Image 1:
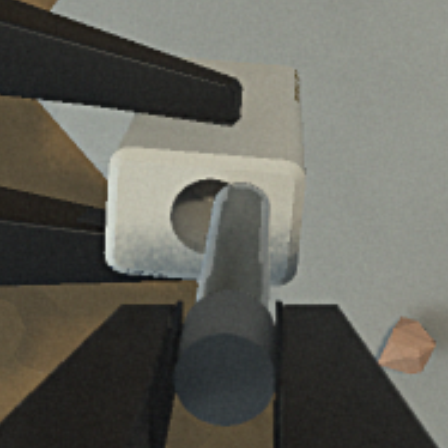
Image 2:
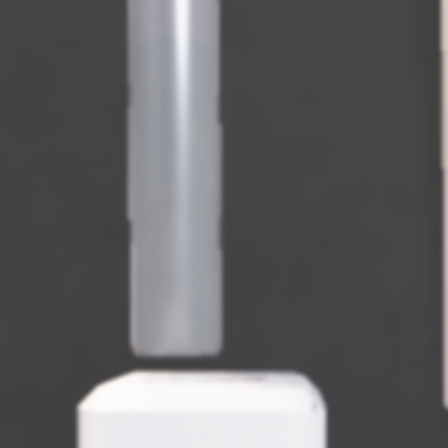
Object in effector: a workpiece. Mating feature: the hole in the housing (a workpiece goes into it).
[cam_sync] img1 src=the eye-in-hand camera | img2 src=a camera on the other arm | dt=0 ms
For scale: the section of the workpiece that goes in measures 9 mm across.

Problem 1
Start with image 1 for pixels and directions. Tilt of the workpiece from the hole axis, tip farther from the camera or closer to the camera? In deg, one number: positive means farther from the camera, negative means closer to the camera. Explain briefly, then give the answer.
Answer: Tip at (241, 207)
50 mm back along its center line: (227, 352)
If it were straight, that would be at (224, 358)
The difference has a component of 5.6 px closer to the camera
At about 8.14 px/mm, that's 5.6 / 8.14 = 0.7 mm
Its back end leans asin(0.7 / 50) = 1° that way, so its tip points farther from the camera
Answer: 1
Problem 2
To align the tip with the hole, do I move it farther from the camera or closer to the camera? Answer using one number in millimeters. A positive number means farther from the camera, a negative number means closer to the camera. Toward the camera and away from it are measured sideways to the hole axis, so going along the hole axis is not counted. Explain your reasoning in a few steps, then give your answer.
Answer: Image 1: tip at (241, 207), hole at (210, 217)
Image 2: tip at (177, 354), hole at (202, 379)
Let g be the gap along the axis, d the offset away from image 1's camera, and s the offset to the right in image 1
s ≈ 4.6 mm
In image 1 it looks -2.3 mm out along the axis: 0.35 g + 0.94 d - 0.04 s = -2.3
In image 2 it looks 2.6 mm out along the axis: 1.0 g - 0.01 d + 0.05 s = 2.6
Solving: g = 2.3 mm, d = -3.1 mm
Answer: 3.1
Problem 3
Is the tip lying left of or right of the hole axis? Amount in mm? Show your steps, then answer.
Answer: Tip at (241, 207), hole at (210, 217)
Gap along the axis ≈ 2.3 mm
Pushed straight in, it lands at (242, 202)
Its miss has a component of 29.4 px right
Scale that way ≈ 6.35 px/mm
Offset = 29.4 / 6.35 = 4.6 mm
Answer: right, 4.6 mm
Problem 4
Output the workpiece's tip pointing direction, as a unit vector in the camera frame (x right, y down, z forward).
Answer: [0.02, -0.25, 0.97]
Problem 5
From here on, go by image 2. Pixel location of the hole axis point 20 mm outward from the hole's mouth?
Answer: (202, 174)
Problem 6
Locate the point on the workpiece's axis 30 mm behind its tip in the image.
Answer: (173, 58)
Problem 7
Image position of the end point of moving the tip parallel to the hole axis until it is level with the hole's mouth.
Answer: (177, 377)
